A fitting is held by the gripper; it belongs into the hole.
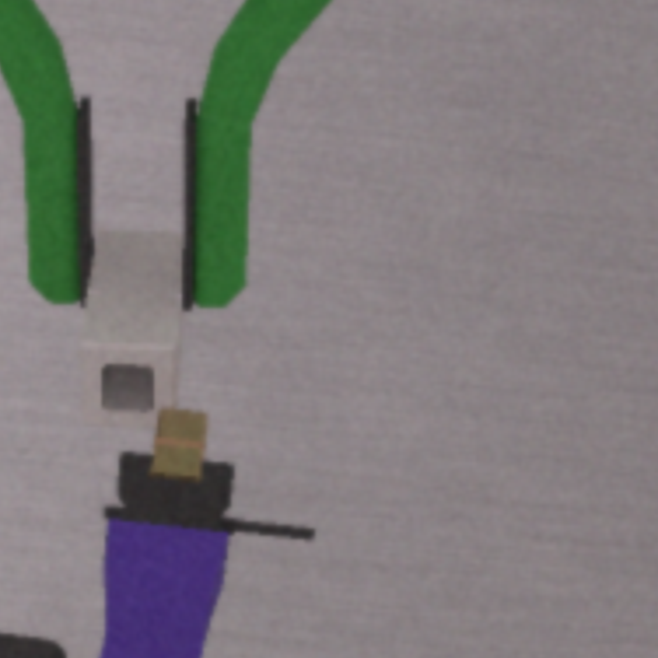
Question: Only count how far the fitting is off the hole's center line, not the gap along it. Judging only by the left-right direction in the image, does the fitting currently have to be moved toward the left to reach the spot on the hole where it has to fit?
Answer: Yes

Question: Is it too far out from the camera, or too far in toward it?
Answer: Too far out from the camera, 2.8 mm.

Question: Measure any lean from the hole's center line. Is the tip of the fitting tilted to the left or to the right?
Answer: The tip is tilted to the right.

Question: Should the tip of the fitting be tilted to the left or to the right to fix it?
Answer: The tip should be tilted to the left.
